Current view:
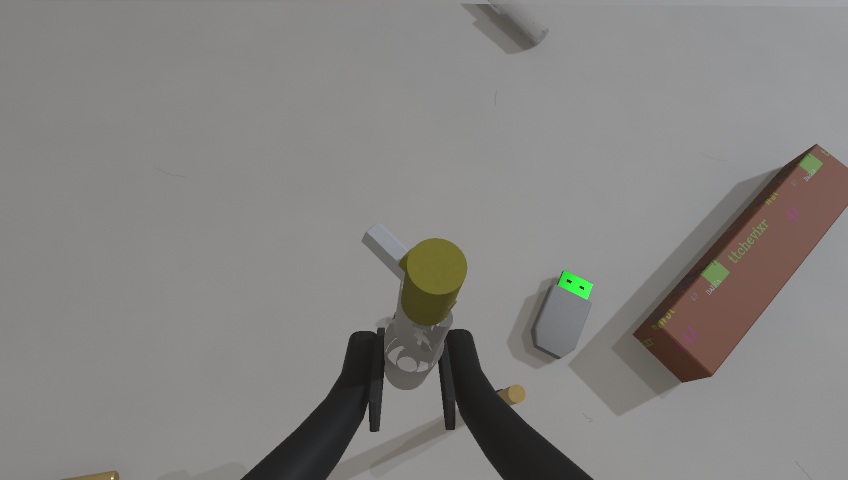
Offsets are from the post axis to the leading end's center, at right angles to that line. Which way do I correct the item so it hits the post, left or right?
right
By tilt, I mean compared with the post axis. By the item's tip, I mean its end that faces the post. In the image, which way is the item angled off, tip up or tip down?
Tip down
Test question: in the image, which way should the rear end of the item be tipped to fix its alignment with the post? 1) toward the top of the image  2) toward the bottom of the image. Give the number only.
2
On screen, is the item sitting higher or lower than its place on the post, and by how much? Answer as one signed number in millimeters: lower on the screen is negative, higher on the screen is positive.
+4.1 mm
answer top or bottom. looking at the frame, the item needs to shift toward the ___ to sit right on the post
bottom
